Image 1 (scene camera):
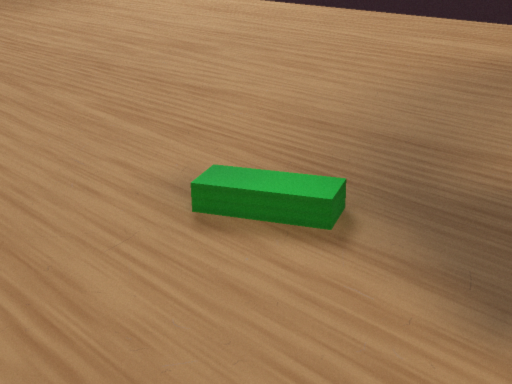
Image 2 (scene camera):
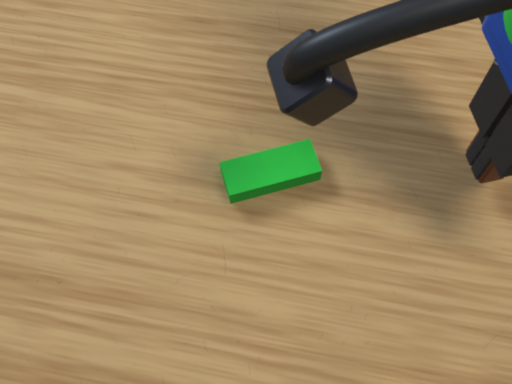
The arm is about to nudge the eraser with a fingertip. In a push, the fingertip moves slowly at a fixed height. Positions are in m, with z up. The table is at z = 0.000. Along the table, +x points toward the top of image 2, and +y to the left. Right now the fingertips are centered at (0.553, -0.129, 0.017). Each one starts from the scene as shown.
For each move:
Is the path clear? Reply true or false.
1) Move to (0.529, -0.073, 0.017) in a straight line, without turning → true
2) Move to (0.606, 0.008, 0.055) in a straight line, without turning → true
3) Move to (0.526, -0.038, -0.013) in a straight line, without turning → false
